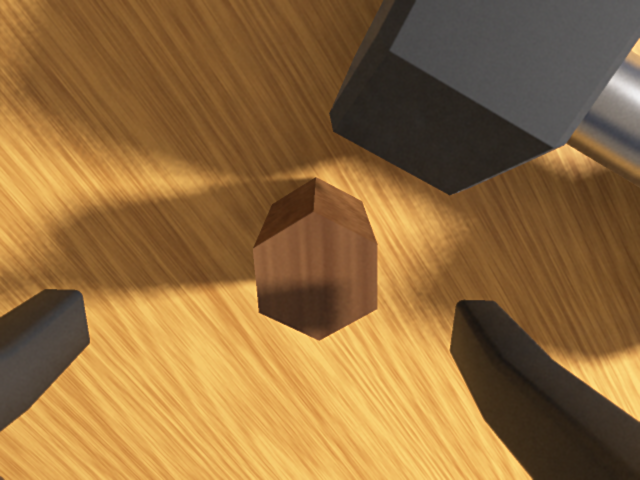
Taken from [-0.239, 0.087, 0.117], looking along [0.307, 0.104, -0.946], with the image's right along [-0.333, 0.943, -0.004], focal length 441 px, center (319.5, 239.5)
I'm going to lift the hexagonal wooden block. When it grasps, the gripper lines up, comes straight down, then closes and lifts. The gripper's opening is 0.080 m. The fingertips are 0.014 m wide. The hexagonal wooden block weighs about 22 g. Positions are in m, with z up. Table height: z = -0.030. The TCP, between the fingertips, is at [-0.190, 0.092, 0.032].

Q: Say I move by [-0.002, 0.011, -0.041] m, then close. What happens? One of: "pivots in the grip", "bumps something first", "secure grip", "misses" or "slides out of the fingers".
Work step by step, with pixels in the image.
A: Open fingertips: [192, 258] and [451, 265]
Their height above the table: 0.021 m
Way in: clear.
The fingers overlap it by 0.023 m from their tips.
Width at the pads: 0.031 m
Once gripped, the pads press on it head-on.
Weight: about 22 g
Center of mass: [317, 249], 0.005 m horizontally from the middle of where it's gripped
The pads can hold that.
Answer: secure grip
